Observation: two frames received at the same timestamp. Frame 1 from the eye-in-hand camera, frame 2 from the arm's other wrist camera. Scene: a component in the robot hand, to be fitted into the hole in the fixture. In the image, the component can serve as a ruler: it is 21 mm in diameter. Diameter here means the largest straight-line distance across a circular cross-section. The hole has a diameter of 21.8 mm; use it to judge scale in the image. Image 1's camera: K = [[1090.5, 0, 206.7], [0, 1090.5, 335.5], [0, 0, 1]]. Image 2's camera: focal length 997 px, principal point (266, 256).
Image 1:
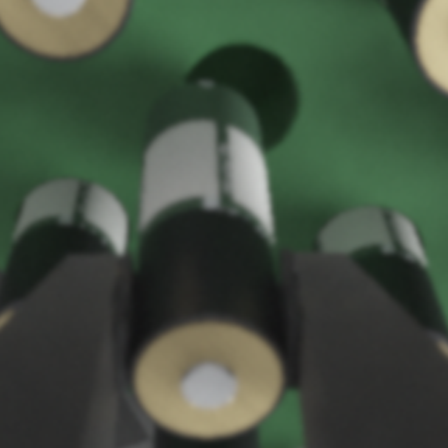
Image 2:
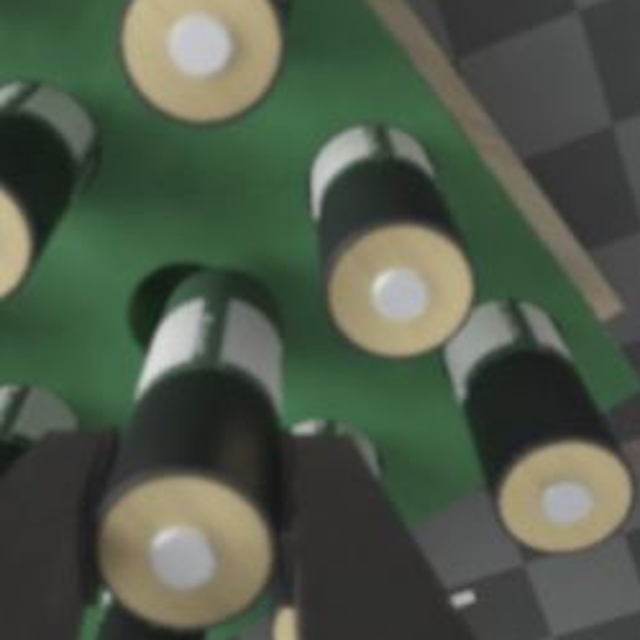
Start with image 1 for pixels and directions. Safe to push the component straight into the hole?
Not yet. Tilt the component's back end 5 degrees closer to the camera, pivoting on its tip. Shift the component 7.2 mm right and 2.8 mm closer to the camera. Then slide it straight in.

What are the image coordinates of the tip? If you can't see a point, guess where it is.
(201, 134)

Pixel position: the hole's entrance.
(238, 102)

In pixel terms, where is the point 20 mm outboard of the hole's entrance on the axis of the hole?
(242, 143)

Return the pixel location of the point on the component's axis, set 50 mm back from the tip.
(206, 293)

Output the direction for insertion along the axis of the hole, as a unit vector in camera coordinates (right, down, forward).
[-0.01, -0.53, 0.85]

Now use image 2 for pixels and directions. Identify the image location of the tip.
(223, 323)

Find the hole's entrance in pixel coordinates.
(188, 318)

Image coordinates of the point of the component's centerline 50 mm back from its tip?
(199, 463)

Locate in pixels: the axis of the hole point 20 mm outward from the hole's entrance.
(178, 370)

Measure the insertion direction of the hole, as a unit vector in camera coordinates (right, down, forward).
[0.01, -0.38, 0.92]

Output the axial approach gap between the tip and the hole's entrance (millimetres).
8.2 mm

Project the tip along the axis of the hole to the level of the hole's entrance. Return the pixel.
(226, 303)

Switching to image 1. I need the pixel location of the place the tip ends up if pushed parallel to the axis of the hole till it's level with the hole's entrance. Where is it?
(201, 118)

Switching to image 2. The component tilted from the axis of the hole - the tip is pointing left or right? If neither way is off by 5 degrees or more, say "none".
none
